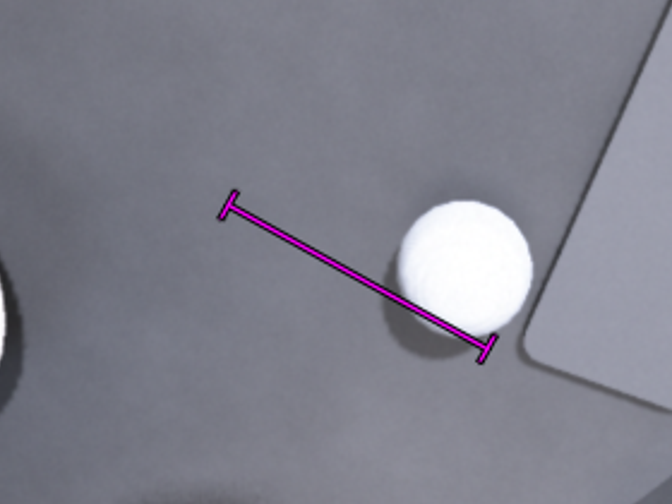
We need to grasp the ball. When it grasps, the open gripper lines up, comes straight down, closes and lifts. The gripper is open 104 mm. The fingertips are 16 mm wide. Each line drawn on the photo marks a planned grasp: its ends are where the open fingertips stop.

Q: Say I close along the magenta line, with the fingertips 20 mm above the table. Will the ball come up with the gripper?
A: No.
